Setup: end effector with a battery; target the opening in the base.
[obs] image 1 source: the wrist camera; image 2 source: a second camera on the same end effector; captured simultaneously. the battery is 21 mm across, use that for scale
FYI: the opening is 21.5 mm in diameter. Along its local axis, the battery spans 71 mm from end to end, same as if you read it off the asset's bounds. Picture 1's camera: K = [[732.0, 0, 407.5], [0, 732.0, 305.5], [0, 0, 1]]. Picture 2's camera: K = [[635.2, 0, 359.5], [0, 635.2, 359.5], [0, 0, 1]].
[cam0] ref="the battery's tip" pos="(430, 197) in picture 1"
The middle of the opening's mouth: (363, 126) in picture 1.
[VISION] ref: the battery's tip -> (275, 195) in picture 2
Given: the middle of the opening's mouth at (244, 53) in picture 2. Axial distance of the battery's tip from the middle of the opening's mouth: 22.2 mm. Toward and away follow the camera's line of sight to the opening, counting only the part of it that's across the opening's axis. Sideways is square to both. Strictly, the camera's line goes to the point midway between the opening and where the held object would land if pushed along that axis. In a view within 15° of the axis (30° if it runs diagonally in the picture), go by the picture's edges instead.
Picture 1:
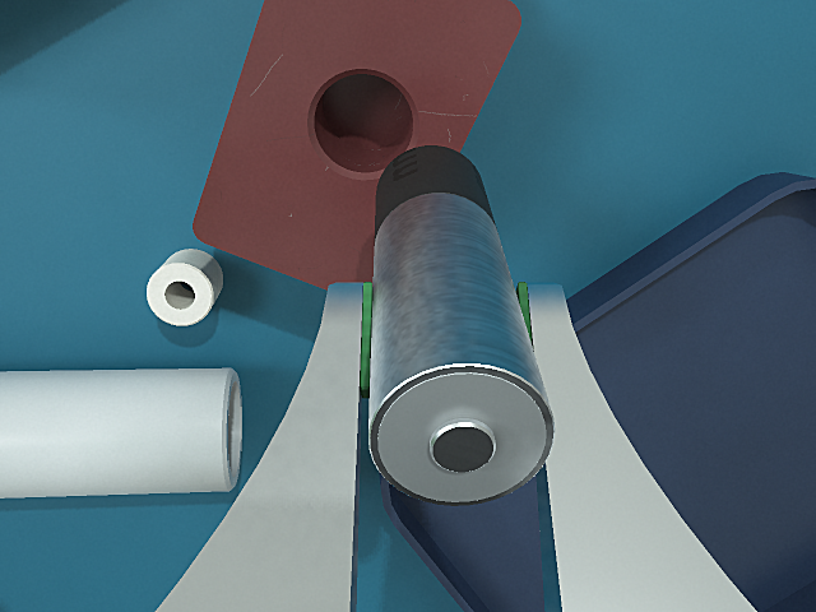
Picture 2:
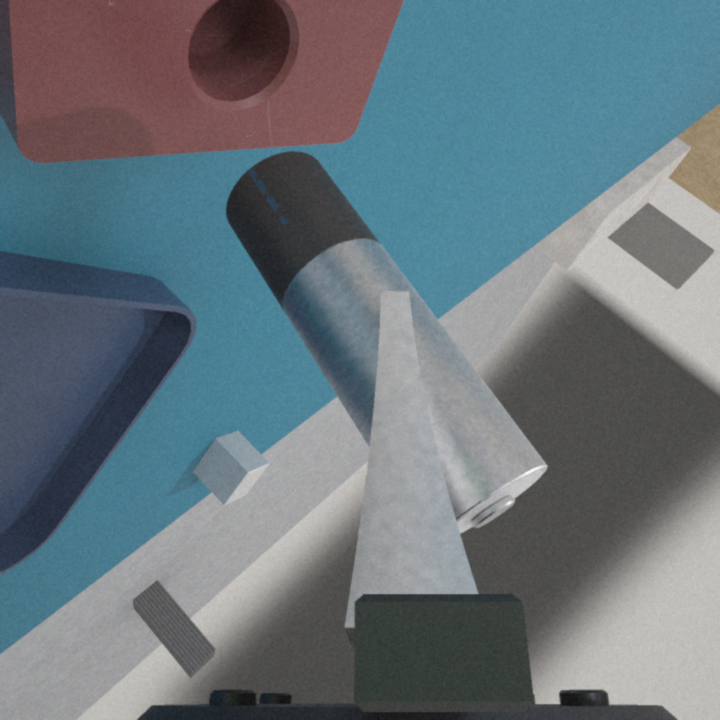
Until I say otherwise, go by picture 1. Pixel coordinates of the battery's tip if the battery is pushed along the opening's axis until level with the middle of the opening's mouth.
(427, 161)

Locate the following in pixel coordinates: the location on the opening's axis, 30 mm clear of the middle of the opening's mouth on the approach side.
(354, 171)

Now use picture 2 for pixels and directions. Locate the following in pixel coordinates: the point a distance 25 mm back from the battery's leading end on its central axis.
(340, 289)

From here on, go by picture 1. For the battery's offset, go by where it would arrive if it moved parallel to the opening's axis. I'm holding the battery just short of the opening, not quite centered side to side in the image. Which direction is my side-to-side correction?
Leftward.

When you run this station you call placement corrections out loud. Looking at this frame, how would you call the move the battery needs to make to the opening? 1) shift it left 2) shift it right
1

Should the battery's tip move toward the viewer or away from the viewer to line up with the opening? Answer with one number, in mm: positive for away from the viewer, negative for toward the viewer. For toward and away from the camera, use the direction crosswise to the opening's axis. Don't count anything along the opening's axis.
-7

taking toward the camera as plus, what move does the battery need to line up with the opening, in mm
+7 mm

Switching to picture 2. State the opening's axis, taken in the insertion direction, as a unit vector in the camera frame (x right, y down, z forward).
[-0.54, -0.74, 0.40]

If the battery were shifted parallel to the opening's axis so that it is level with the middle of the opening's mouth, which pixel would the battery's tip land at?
(223, 127)

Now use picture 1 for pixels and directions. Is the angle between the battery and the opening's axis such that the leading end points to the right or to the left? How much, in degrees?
Left, 2°

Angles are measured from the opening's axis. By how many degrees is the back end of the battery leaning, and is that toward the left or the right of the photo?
2°, toward the right.

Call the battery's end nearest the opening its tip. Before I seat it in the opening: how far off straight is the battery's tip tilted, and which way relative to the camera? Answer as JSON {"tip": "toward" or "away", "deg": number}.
{"tip": "toward", "deg": 2}

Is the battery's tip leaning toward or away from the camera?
It's leaning toward the camera.

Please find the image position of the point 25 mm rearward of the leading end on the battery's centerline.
(437, 256)

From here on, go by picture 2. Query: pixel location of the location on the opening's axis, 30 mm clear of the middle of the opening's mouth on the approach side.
(326, 148)

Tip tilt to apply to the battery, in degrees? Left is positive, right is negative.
+3°

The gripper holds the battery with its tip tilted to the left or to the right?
The tip is tilted to the right.
